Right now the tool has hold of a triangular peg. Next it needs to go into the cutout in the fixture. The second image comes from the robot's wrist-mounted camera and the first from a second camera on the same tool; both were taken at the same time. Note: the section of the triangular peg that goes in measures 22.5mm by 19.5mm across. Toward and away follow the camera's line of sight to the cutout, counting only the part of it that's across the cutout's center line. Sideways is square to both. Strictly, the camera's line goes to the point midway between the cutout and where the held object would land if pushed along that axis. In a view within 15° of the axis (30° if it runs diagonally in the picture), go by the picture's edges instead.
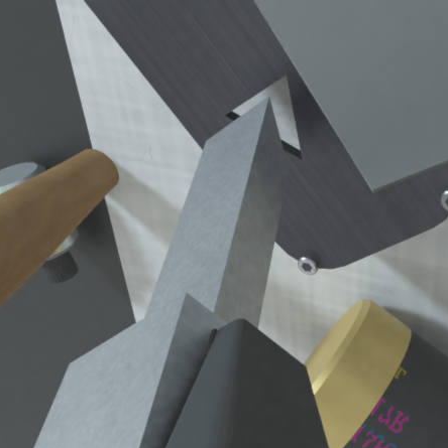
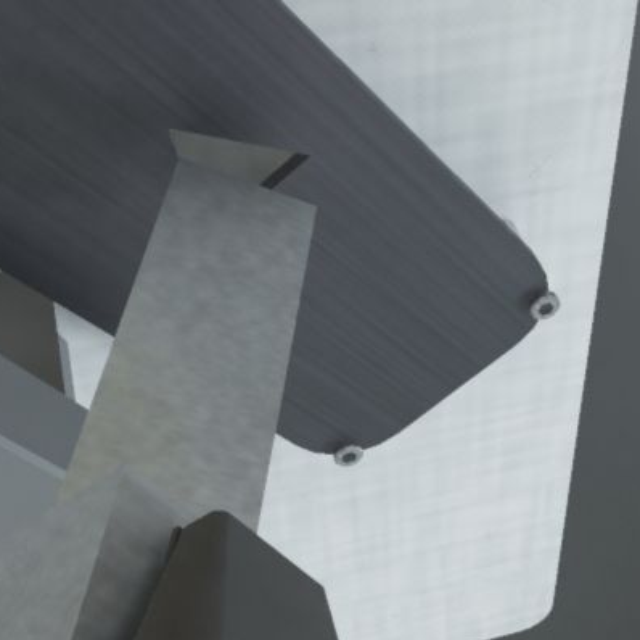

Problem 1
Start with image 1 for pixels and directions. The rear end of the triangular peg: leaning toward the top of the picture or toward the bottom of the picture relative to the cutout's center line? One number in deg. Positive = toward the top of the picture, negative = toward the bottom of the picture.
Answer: -17
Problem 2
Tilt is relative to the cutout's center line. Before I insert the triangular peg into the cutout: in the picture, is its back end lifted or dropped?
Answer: Dropped
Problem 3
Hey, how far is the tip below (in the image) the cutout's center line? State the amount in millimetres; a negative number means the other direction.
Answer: 0
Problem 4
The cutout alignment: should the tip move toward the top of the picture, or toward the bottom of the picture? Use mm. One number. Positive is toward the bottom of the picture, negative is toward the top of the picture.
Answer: 0
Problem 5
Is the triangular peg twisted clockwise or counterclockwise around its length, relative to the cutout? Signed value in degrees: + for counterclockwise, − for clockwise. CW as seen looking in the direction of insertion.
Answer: 0
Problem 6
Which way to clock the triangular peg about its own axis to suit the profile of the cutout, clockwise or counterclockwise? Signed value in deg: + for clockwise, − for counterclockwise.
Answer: 0
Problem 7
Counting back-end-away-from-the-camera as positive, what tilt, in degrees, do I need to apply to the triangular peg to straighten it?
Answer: 9 degrees
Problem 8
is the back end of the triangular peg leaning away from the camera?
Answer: no
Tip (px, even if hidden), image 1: [255, 134]
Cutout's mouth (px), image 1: [270, 117]
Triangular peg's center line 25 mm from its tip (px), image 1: [239, 192]
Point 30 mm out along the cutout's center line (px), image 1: [215, 169]
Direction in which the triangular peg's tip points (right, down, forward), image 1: [0.00, -0.68, 0.73]
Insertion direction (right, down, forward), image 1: [0.30, -0.57, 0.76]
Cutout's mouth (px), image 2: [229, 177]
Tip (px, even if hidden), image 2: [238, 211]
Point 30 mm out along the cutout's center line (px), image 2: [264, 292]
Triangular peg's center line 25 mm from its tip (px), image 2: [213, 304]
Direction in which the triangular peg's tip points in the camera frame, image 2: [0.00, -0.68, 0.73]
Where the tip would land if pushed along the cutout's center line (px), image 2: [228, 176]
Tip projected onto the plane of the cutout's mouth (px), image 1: [271, 119]
